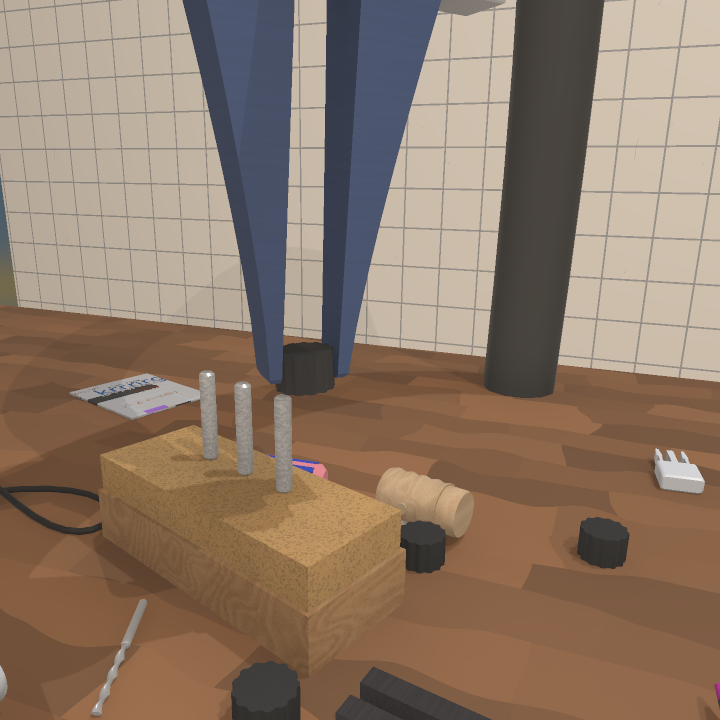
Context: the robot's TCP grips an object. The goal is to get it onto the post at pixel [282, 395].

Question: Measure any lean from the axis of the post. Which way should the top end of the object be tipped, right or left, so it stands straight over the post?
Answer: It should be tipped right.
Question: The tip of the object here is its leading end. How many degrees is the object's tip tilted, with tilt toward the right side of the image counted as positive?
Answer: 3°
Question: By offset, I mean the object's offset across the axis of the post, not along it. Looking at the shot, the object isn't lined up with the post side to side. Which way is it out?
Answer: Right
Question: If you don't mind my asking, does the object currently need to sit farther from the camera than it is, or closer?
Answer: farther
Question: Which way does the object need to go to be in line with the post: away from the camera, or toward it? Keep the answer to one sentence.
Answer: It needs to go away from the camera.
